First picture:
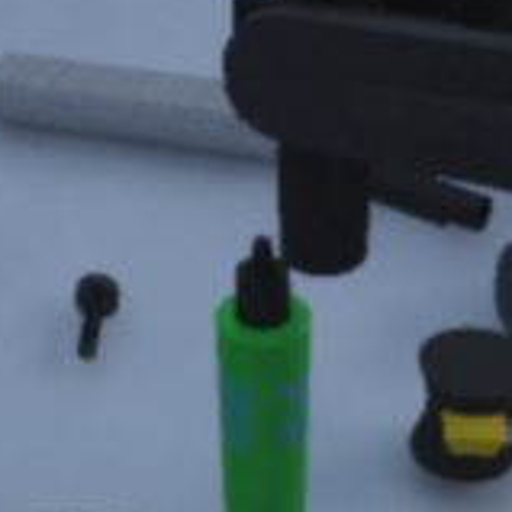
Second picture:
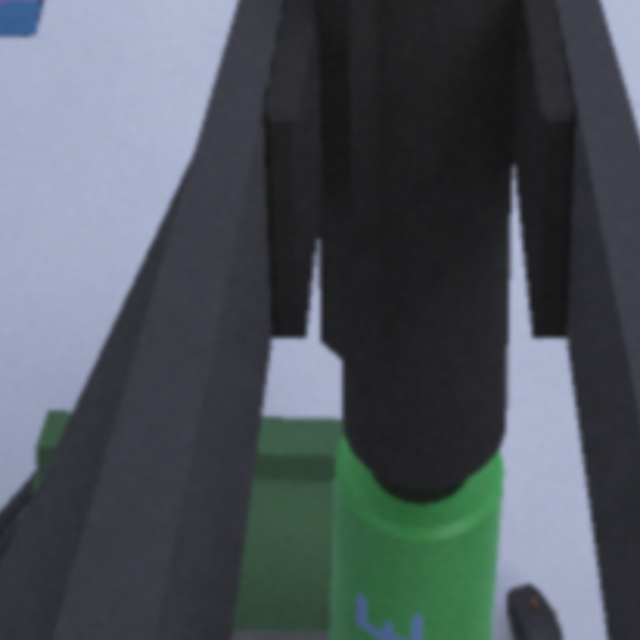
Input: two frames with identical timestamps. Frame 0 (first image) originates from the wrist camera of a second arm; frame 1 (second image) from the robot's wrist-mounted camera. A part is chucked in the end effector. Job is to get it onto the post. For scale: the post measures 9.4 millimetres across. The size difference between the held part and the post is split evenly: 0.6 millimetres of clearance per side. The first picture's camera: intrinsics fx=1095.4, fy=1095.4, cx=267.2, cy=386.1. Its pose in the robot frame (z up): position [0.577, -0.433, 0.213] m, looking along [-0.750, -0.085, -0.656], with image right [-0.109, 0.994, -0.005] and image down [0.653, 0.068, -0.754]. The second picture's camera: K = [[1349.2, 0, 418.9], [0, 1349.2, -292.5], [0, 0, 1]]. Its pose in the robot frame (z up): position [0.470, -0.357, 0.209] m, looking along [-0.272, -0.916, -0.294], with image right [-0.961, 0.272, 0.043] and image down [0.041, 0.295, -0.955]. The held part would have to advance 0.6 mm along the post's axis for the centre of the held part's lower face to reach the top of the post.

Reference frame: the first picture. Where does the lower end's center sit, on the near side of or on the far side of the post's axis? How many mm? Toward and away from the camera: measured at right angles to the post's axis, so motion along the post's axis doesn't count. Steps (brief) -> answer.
The first picture: lower end at (323, 251), post at (262, 240)
The second picture: lower end at (424, 421), post at (426, 337)
Let g be the gap along the axis, d the offset away from the first picture's camera, and s the offset to the right in the first picture
s ≈ 9.1 mm
In the first picture it looks -1.7 mm out along the axis: 0.83 g + 0.55 d - 0.02 s = -1.7
In the second picture it looks 0.2 mm across the axis (right is positive): 0.92 d + 0.4 s = 0.2
Solving: g = 0.6 mm, d = -3.7 mm
So: near side, 3.7 mm

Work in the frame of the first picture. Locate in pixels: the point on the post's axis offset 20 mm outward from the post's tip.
(261, 119)

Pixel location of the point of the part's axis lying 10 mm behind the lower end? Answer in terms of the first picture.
(324, 194)

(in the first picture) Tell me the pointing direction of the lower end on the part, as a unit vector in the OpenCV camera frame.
[0.02, 0.73, 0.69]

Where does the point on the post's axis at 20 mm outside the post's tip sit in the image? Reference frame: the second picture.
(437, 142)

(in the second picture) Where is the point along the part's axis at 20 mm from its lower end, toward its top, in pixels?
(424, 212)

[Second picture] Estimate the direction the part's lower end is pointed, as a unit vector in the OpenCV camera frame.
[0.00, 0.96, 0.29]

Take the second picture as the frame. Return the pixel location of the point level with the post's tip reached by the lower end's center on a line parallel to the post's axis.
(424, 427)

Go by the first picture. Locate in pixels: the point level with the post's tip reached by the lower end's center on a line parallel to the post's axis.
(323, 254)
